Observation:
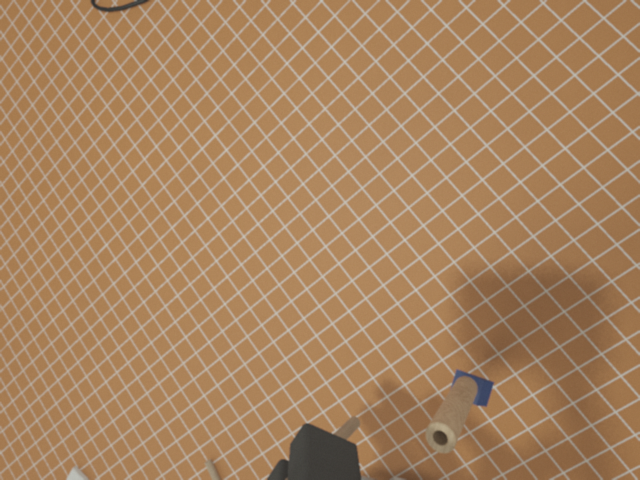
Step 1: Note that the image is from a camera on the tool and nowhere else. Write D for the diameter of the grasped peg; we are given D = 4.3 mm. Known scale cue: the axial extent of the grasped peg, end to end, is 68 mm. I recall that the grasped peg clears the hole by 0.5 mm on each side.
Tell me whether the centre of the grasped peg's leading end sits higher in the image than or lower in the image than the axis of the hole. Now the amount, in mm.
higher, 6.3 mm
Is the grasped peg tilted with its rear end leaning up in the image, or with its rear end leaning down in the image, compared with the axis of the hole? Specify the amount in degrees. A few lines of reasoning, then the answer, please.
Tip at (354, 422)
10 mm back along its center line: (342, 434)
If it were straight, that would be at (343, 433)
The difference has a component of 1.2 px down in the image
At about 2.99 px/mm, that's 1.2 / 2.99 = 0.4 mm
Its rear end leans asin(0.4 / 10) = 2° that way, so its tip points up in the image
Answer: down, 2°
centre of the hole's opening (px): (440, 438)
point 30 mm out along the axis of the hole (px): (419, 479)
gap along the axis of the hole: 17.3 mm
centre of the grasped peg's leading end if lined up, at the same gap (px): (429, 459)
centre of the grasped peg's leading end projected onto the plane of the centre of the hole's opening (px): (372, 406)
